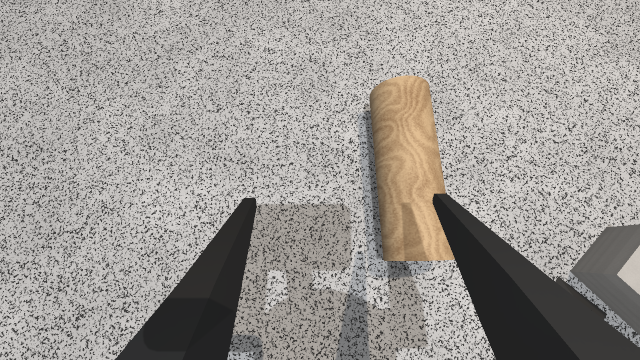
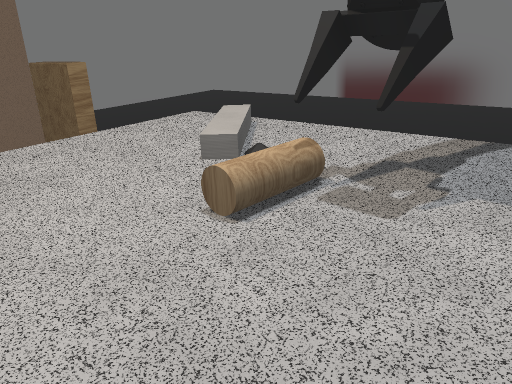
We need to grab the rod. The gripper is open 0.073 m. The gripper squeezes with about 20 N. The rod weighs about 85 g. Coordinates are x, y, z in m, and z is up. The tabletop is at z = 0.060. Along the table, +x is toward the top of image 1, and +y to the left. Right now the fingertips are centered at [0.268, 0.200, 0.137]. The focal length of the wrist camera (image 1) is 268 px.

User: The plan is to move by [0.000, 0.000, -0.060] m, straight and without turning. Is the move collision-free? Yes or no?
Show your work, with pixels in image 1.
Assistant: Path of the gripper's tip: [344, 198] to [336, 217]
Height above the table: 0.077 m to 0.017 m
After 0.037 m, a finger hits the rod at [413, 215].
Answer: No
